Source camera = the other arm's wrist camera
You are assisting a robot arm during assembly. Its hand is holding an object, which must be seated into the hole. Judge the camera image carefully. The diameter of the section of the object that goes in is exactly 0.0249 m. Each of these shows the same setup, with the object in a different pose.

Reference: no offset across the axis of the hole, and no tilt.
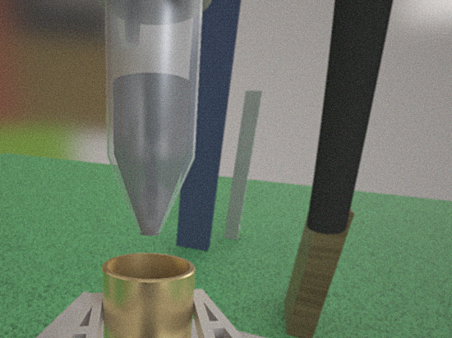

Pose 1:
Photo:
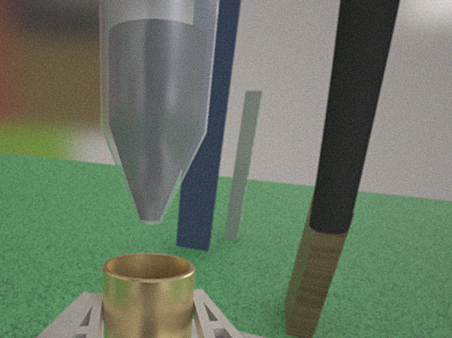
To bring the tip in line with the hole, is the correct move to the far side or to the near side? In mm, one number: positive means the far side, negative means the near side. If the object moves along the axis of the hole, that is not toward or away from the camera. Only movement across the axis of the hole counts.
+12
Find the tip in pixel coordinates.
[149, 221]
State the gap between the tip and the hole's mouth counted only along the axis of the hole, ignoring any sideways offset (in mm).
16 mm

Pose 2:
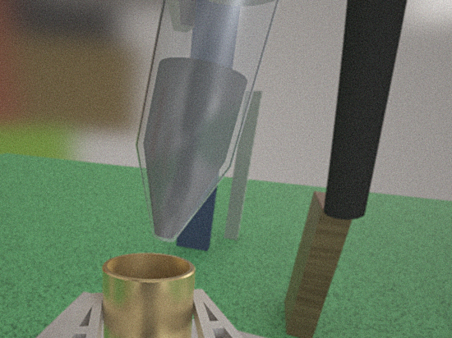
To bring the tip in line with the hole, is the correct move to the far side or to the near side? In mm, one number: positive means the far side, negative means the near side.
+8
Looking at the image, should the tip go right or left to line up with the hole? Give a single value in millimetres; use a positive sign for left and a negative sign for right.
+4
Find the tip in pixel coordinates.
[163, 237]
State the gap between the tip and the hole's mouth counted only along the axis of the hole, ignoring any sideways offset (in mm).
11 mm

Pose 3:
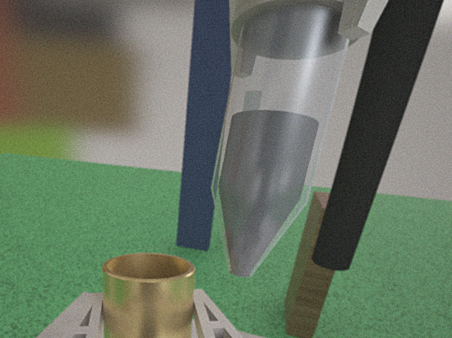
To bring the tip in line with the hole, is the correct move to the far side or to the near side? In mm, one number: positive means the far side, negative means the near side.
+5
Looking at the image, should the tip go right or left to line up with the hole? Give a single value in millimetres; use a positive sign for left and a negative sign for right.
+27
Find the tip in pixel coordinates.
[239, 273]
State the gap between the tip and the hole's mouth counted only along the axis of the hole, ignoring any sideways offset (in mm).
1 mm
